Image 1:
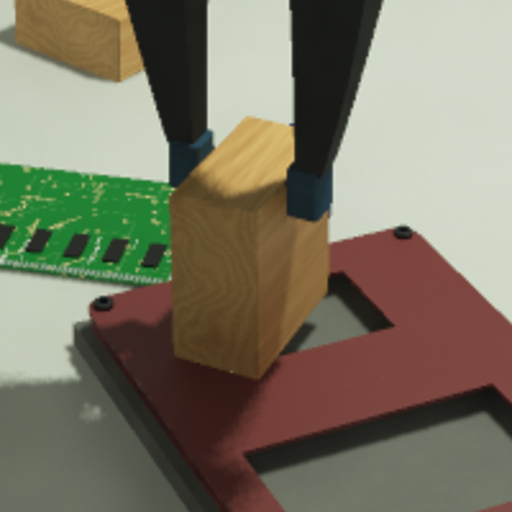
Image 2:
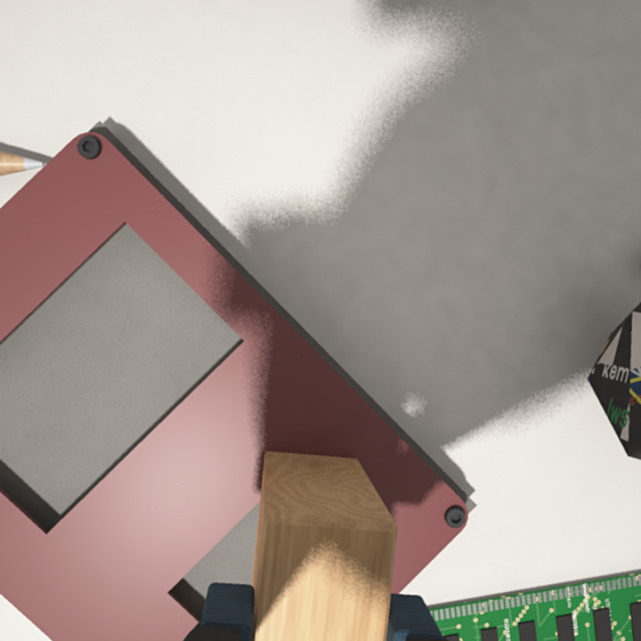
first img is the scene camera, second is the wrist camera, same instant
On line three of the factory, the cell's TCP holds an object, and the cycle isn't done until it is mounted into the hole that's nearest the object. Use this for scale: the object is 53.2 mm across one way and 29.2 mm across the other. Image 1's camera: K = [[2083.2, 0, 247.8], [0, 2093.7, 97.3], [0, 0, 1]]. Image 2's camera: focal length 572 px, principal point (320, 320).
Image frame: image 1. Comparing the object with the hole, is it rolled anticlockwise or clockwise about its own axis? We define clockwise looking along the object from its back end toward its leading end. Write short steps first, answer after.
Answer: Across its leading end, its midline runs from (214, 314) to (291, 335)
Matched to the hole, that would run from (234, 303) to (271, 347)
So it's rolled about 40° anticlockwise
So: Anticlockwise
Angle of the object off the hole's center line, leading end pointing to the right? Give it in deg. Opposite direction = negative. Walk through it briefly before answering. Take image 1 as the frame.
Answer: Leading end at (252, 325)
50 mm back along its center line: (251, 190)
If it were straight, that would be at (255, 188)
The difference has a component of 3.3 px to the left
At about 3.25 px/mm, that's 3.3 / 3.25 = 1.0 mm
Its back end leans asin(1.0 / 50) = 1° that way, so its leading end points to the right
So: +1
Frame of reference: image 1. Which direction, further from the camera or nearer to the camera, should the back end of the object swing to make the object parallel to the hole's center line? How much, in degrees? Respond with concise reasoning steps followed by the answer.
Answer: Leading end at (252, 325)
50 mm back along its center line: (251, 190)
If it were straight, that would be at (255, 188)
The difference has a component of 1.9 px nearer to the camera
At about 1.63 px/mm, that's 1.9 / 1.63 = 1.2 mm
Its back end leans asin(1.2 / 50) = 1° that way, so its leading end points further from the camera
So: Further, 1°
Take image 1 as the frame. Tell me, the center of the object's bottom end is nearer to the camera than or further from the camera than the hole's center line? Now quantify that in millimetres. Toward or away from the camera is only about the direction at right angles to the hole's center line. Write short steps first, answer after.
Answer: Image 1: leading end at (252, 325), hole at (285, 318)
Image 2: leading end at (302, 537), hole at (277, 563)
Let g be the gap along the axis, d the offset away from image 1's camera, and s the offset to the right in image 1
s ≈ -10.4 mm
In image 1 it looks -2.3 mm out along the axis: 0.84 g + 0.55 d + 0.01 s = -2.3
In image 2 it looks -7.4 mm out along the axis: 0.43 g + 0.86 d + 0.28 s = -7.4
Solving: g = 1.2 mm, d = -5.8 mm
So: Nearer, 5.8 mm
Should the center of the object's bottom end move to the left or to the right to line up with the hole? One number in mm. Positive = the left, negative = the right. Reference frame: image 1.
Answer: -10.4
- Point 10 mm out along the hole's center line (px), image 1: (286, 292)
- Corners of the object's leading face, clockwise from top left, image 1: (248, 274), (324, 293), (257, 380), (177, 357)
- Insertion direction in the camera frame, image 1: [-0.01, 0.89, 0.46]
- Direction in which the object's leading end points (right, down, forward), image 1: [0.01, 0.88, 0.48]
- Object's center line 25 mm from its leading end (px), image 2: (307, 573)
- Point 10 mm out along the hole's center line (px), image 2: (277, 579)
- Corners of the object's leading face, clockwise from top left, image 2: (267, 453), (353, 460), (336, 620), (250, 615)
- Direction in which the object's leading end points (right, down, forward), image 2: [-0.09, -0.02, 1.00]
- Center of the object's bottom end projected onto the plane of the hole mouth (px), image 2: (302, 536)
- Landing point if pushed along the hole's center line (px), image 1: (252, 327)
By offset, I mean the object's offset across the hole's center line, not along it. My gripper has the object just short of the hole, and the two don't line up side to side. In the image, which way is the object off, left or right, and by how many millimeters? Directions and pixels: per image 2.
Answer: Right, 8.5 mm
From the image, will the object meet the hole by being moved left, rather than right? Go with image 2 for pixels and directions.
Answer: Yes
